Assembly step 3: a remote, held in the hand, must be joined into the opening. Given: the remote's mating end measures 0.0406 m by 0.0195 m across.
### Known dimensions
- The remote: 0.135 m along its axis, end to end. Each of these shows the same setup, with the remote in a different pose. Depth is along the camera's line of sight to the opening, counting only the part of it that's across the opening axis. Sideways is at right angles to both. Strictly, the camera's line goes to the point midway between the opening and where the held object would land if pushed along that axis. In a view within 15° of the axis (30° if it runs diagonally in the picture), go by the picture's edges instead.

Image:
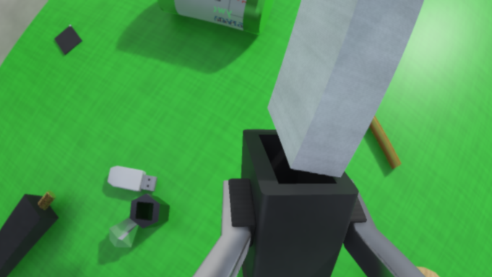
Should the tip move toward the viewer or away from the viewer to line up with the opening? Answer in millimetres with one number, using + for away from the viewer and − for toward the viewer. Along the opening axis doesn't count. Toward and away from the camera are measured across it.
-1

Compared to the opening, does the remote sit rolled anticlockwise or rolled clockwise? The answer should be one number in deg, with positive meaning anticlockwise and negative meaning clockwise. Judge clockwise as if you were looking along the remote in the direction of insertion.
2
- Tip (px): (300, 140)
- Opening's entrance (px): (293, 155)
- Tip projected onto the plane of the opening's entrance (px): (298, 154)

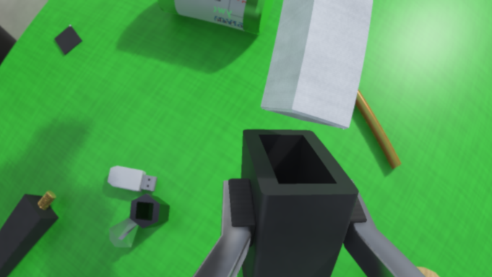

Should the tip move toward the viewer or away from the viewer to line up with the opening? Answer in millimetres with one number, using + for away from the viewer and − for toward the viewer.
3

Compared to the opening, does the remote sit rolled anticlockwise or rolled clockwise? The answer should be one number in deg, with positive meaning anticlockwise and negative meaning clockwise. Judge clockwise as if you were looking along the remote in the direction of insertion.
0
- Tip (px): (298, 117)
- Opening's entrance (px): (293, 155)
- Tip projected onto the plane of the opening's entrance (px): (293, 158)

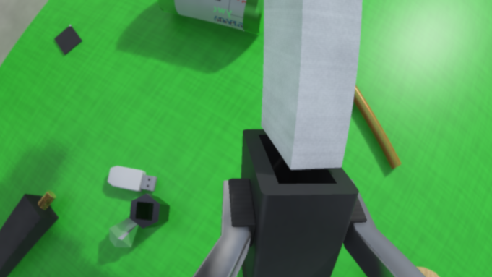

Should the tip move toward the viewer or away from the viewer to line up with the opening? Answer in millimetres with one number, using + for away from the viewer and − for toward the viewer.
-5

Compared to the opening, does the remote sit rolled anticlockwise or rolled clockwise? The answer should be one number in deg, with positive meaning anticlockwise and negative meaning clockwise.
4
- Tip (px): (296, 145)
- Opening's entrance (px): (293, 155)
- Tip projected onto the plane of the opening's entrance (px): (296, 151)

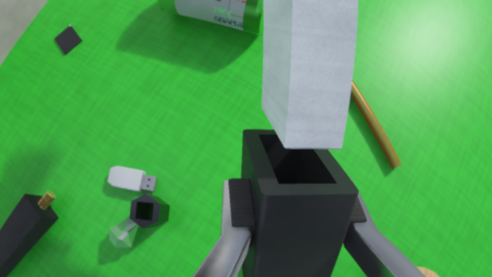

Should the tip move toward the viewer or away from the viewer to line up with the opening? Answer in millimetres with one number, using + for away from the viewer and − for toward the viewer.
0

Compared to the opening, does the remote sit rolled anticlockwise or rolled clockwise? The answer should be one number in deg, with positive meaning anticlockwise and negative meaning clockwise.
0
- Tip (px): (296, 126)
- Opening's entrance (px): (293, 155)
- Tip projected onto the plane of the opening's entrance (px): (293, 155)

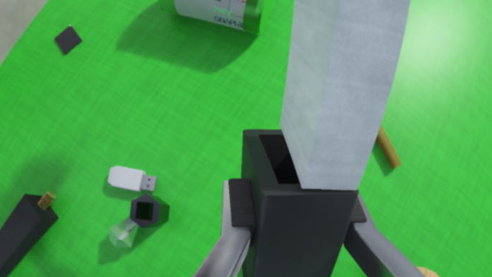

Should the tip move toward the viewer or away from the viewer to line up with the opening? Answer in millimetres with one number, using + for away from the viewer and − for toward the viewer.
4

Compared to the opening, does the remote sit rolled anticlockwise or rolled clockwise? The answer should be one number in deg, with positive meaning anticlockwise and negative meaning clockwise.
-2
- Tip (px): (314, 155)
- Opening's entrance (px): (293, 155)
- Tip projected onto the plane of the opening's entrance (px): (312, 162)

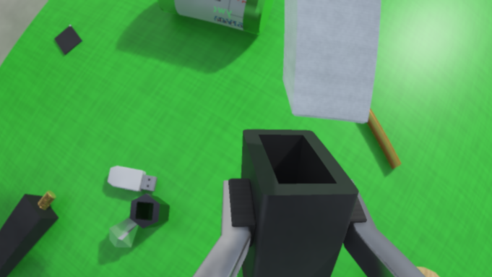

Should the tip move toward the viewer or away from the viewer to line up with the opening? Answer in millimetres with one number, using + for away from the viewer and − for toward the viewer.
15

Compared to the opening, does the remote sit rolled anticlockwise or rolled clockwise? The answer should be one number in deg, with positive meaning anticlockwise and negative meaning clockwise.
-11
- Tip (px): (317, 98)
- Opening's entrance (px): (293, 155)
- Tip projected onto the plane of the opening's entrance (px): (307, 176)

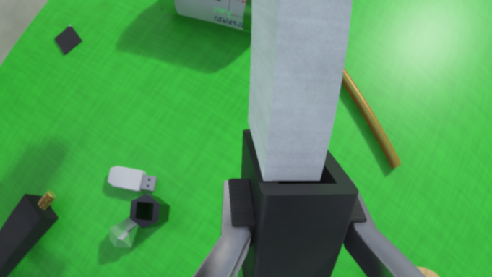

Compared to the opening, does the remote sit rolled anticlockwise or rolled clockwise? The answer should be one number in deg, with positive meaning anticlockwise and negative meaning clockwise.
0
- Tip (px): (279, 148)
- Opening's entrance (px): (293, 155)
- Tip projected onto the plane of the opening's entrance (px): (279, 155)

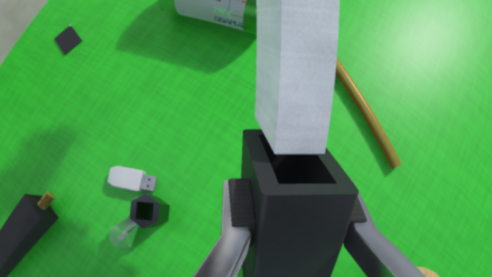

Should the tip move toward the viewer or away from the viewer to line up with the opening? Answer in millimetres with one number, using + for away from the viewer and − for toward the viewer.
-13

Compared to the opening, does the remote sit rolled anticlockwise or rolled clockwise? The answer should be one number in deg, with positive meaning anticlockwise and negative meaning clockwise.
1
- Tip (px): (285, 134)
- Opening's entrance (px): (293, 155)
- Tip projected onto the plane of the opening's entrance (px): (285, 141)
